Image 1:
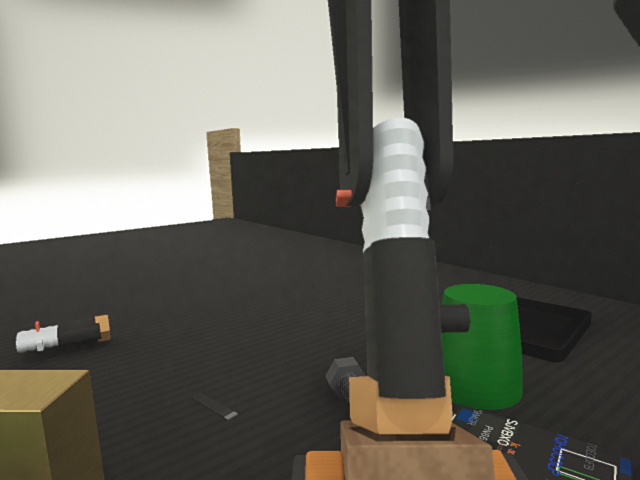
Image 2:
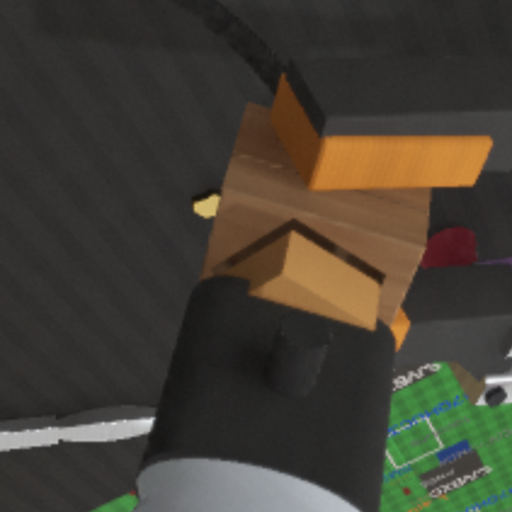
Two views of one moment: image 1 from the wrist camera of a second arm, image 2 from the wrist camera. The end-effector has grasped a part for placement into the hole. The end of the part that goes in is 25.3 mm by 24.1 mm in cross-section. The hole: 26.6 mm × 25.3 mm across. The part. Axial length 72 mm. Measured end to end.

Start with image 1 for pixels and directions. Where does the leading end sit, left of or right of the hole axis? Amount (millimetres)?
0.0 mm
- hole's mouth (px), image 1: [405, 430]
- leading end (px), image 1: [404, 425]
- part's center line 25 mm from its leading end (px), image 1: [399, 318]
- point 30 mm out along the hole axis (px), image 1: [398, 303]
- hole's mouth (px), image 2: [299, 294]
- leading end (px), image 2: [297, 299]
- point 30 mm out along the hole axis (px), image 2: [271, 435]
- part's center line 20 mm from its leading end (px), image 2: [279, 390]
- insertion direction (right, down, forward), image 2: [0.13, -0.75, 0.65]
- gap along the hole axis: 1.2 mm
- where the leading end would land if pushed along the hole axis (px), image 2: [298, 294]
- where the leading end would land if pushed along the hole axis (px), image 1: [405, 430]
